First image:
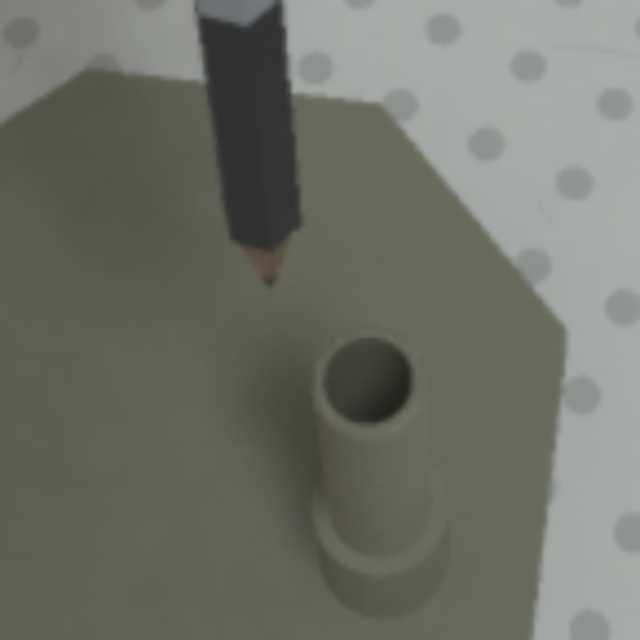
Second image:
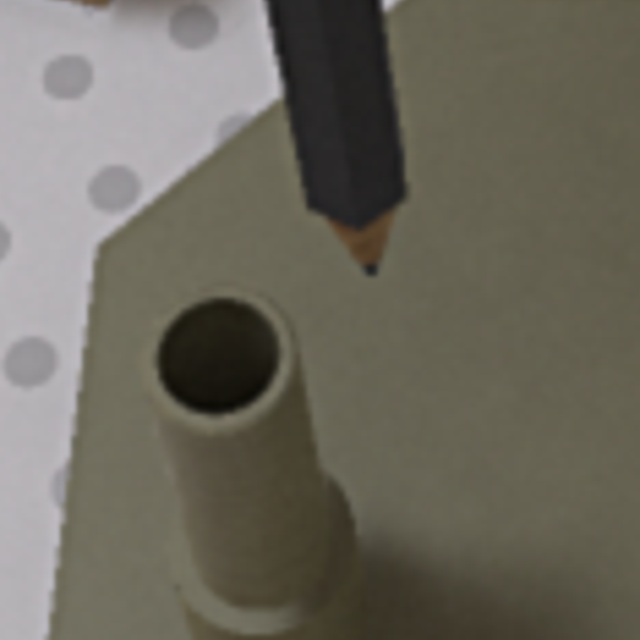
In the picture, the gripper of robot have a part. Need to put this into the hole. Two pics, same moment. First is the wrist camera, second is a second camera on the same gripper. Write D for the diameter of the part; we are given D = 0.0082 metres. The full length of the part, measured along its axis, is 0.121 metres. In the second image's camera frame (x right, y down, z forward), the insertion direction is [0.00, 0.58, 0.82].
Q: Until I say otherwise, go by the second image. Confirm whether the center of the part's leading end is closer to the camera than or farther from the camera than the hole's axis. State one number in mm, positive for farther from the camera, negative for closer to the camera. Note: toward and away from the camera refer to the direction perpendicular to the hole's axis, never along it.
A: 0.5
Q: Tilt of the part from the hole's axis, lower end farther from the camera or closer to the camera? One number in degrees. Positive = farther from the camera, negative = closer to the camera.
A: 1
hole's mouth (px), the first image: (368, 380)
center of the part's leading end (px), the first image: (270, 283)
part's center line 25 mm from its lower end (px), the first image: (257, 176)
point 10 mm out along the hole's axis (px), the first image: (364, 343)
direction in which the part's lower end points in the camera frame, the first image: [-0.02, 0.57, 0.82]
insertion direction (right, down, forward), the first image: [0.00, 0.57, 0.82]
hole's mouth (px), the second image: (218, 356)
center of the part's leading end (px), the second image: (371, 271)
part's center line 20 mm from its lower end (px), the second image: (351, 156)
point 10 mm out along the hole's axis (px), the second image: (206, 301)
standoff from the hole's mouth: 8.1 mm
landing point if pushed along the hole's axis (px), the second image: (378, 316)
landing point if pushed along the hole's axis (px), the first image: (275, 314)
